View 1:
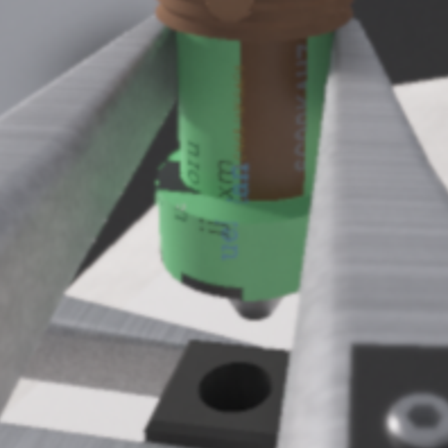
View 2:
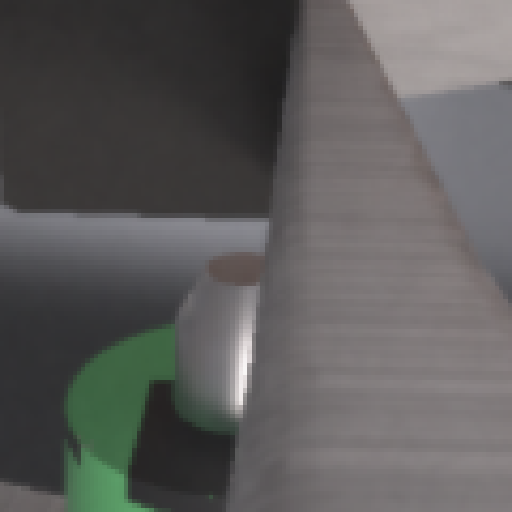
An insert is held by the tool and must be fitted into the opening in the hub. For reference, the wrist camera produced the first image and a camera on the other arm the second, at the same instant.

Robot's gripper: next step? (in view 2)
Shift the insert 9 mm left and 1 mm toward the camera. Then guide it straight in.
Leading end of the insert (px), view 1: (256, 309)
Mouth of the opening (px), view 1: (235, 386)
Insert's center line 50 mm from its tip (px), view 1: (256, 80)
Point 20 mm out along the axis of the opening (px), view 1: (235, 300)
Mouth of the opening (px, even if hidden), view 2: (155, 164)
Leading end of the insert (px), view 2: (244, 268)
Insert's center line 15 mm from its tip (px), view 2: (239, 396)
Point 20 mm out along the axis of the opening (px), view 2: (155, 343)
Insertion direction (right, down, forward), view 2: [0.04, -0.96, -0.29]
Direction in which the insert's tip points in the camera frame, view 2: [0.05, -0.96, -0.29]
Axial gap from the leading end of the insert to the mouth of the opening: 12 mm
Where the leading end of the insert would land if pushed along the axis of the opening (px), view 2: (245, 161)
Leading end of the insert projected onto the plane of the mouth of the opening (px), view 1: (255, 357)
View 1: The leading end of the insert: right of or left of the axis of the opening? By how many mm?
Right, 4 mm
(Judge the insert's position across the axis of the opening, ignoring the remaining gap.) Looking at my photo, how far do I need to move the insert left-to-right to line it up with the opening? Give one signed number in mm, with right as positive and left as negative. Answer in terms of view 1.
-4 mm
